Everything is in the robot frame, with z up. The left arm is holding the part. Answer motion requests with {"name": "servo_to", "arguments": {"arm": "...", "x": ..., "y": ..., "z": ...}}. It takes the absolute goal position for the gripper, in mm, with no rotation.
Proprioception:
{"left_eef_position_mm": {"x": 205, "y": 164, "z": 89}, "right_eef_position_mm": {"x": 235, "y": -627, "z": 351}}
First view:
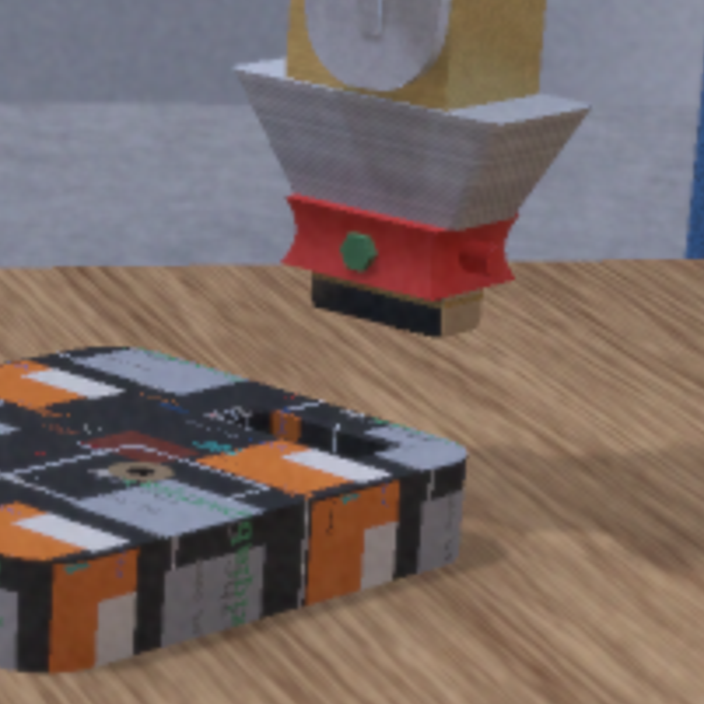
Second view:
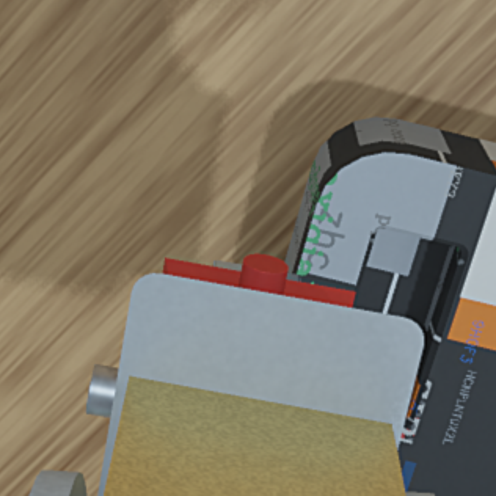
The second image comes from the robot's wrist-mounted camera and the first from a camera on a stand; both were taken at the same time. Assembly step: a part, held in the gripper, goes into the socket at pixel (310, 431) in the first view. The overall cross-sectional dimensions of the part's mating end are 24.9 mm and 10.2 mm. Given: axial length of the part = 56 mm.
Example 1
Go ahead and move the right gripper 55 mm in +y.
{"name": "servo_to", "arguments": {"arm": "right", "x": 235, "y": -572, "z": 351}}
